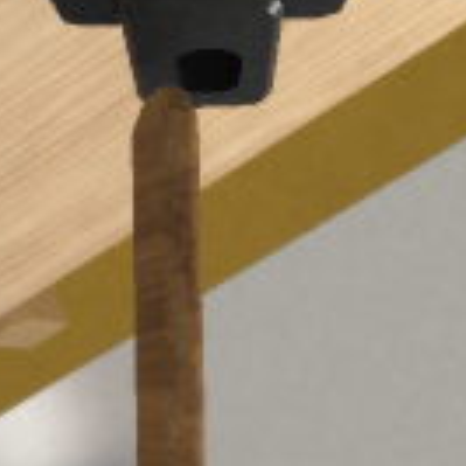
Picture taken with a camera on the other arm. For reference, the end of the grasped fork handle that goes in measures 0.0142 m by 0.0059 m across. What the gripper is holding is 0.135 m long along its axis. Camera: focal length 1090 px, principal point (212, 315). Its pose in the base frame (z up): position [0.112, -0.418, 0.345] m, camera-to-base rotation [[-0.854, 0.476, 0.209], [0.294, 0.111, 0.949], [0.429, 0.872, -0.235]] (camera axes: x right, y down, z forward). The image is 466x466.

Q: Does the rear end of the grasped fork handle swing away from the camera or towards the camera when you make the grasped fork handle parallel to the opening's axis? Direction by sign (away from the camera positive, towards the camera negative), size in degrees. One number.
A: -2
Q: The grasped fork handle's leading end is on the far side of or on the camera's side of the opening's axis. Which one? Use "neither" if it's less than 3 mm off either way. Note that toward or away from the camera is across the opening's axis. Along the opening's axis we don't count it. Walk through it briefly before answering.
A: Leading end at (163, 95), opening at (208, 72)
Gap along the axis ≈ 2.8 mm
Pushed straight in, it lands at (163, 74)
Its miss has a component of 0.6 px away from the camera
Scale that way ≈ 2.64 px/mm
Offset = 0.6 / 2.64 = 0.2 mm
=> neither
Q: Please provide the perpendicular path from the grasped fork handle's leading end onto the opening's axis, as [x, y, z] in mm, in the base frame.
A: [-5.3, 1.6, 2.4]
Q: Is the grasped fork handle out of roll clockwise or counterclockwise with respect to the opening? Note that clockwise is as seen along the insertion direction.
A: Clockwise
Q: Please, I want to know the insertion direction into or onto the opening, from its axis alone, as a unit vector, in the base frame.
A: [-0.42, 0.00, -0.91]
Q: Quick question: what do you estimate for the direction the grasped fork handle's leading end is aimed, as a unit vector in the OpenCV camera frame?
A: [-0.02, -1.00, 0.09]
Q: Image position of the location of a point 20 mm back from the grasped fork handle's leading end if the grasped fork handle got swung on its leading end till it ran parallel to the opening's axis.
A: (168, 245)
